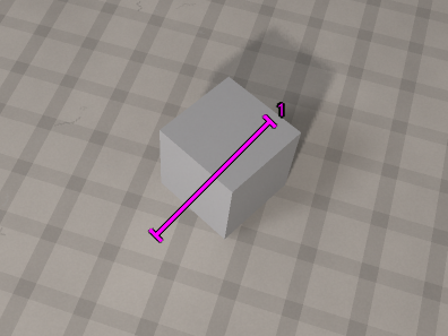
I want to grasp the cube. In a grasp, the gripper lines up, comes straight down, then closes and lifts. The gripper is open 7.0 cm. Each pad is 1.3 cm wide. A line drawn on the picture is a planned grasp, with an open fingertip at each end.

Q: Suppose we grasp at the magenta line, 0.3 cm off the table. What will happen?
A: It's held firmly, and lifts cleanly.
